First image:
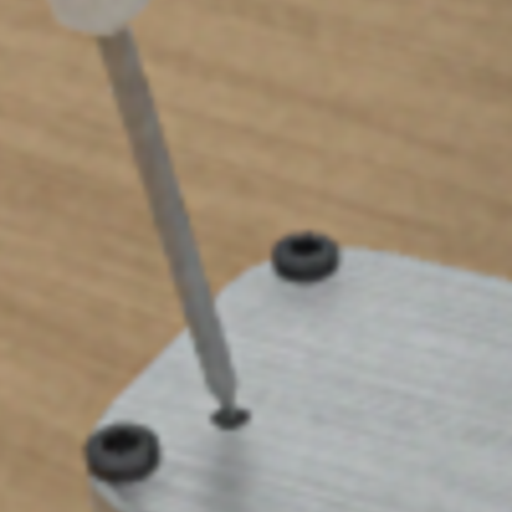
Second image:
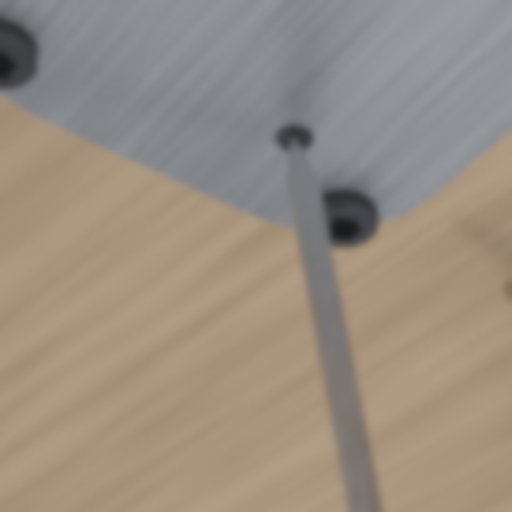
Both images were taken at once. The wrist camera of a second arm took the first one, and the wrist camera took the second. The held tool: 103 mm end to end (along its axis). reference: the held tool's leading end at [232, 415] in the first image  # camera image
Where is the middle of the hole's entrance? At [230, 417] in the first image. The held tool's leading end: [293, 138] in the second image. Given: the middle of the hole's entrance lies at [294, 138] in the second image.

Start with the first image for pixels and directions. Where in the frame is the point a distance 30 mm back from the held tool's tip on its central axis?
[141, 124]
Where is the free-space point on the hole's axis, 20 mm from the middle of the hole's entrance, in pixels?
[211, 202]
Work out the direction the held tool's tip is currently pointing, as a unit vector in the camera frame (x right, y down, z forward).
[0.18, 0.61, 0.77]
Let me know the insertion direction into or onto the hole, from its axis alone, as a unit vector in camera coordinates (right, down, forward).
[0.04, 0.75, 0.66]
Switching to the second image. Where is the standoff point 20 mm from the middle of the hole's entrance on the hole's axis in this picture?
[295, 336]
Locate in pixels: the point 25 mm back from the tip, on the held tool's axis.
[347, 416]
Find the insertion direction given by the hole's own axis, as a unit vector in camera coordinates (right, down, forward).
[-0.11, -0.81, 0.58]
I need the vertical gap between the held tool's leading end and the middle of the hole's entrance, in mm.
0 mm
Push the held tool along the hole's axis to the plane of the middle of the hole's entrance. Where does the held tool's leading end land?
[293, 137]
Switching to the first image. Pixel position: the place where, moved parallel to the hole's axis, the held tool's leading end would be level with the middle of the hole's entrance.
[232, 417]
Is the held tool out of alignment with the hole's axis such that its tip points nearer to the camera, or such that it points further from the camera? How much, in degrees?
Further, 9°
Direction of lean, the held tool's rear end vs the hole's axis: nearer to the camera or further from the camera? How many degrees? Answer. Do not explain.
Nearer, 9°
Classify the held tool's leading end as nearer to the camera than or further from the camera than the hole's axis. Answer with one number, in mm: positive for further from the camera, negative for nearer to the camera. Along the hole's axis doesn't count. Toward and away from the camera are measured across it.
0
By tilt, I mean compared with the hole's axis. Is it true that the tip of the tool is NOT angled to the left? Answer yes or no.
yes
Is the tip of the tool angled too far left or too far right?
Too far right
